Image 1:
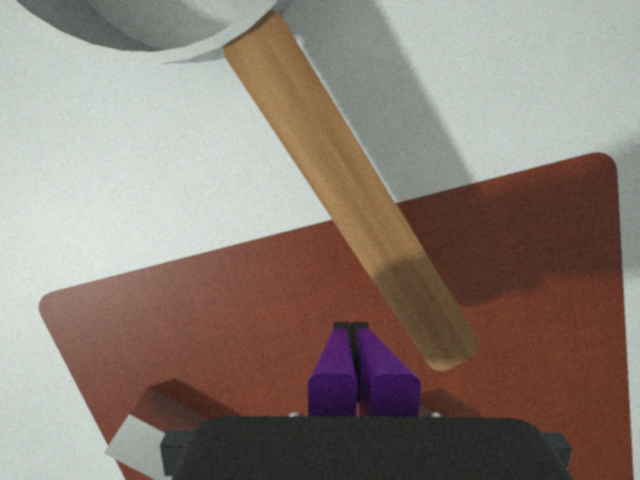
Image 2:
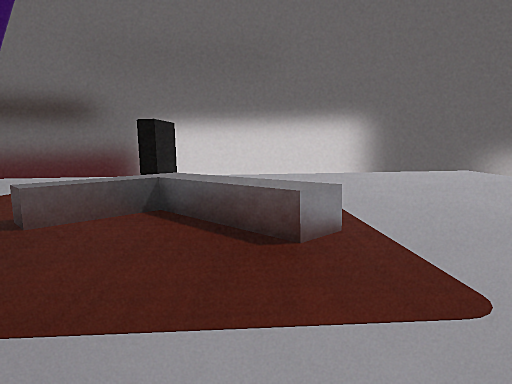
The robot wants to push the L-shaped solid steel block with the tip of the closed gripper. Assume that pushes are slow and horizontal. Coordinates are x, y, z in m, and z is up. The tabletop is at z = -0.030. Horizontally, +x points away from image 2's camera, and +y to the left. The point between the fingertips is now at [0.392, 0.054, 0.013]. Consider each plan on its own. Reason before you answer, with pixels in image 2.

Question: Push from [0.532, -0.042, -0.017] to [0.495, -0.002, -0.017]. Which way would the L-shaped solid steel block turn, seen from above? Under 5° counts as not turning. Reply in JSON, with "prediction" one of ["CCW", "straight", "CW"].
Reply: Center of mass: [174, 197]
Path: [254, 184] to [188, 192]
Looking along the push, its line passes 0.001 m right of the center of mass.
That leaves almost no lever to turn it.
Answer: {"prediction": "straight"}

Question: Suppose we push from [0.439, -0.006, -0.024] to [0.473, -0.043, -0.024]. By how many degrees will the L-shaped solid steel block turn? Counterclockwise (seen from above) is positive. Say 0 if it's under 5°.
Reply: Center of mass: [174, 197]
Path: [173, 221] to [255, 207]
Looking along the push, its line passes 0.043 m right of the center of mass.
Pushing on the right turns it counterclockwise.
Answer: 23

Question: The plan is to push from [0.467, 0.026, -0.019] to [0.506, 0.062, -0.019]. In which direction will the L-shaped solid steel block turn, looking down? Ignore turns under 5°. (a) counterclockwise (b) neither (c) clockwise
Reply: Center of mass: [174, 197]
Path: [125, 203] to [92, 195]
Looking along the push, its line passes 0.030 m left of the center of mass.
Pushing on the left turns it clockwise.
Answer: c

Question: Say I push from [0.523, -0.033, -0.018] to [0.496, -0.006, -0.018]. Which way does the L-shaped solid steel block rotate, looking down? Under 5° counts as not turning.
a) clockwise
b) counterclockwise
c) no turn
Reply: Center of mass: [174, 197]
Path: [240, 187] to [194, 193]
Looking along the push, its line passes 0.002 m left of the center of mass.
That leaves almost no lever to turn it.
Answer: c

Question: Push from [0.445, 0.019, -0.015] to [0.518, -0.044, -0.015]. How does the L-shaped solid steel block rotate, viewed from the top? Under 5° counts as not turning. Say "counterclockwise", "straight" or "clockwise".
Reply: Center of mass: [174, 197]
Path: [122, 201] to [257, 182]
Looking along the push, its line passes 0.018 m right of the center of mass.
Pushing on the right turns it counterclockwise.
Answer: counterclockwise

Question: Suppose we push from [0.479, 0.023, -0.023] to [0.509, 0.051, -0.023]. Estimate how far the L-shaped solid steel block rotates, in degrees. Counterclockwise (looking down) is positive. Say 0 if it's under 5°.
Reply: Center of mass: [174, 197]
Path: [137, 207] to [110, 200]
Looking along the push, its line passes 0.020 m left of the center of mass.
Pushing on the left turns it clockwise.
Answer: -9
